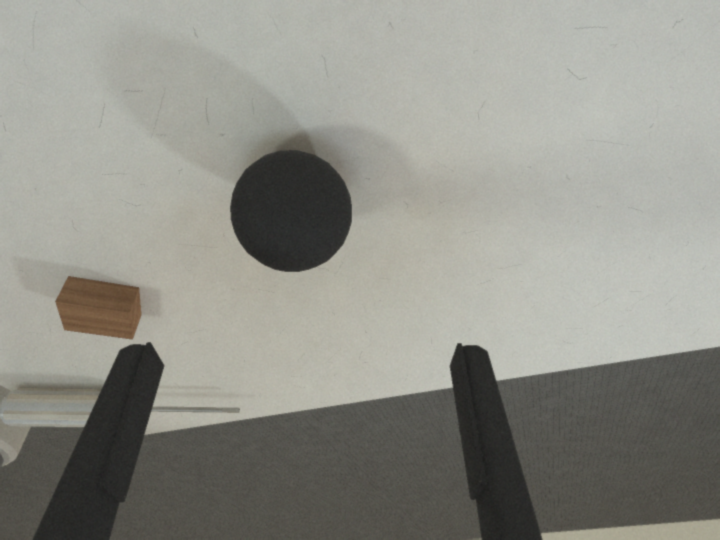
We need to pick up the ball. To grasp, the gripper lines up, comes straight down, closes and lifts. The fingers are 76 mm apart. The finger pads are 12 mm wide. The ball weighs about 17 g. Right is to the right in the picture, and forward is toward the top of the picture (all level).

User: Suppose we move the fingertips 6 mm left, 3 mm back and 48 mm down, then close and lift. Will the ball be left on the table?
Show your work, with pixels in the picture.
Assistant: Open fingertips: (183, 231) and (414, 233)
Their height above the table: 19 mm
Way in: clear.
The fingers overlap it by 18 mm from their tips.
Width at the pads: 37 mm
Once gripped, the pads press on it about 10° from head-on.
Weight: about 17 g
Center of mass: (292, 211), 9 mm horizontally from the middle of where it's gripped
The pads can hold that.
Answer: No
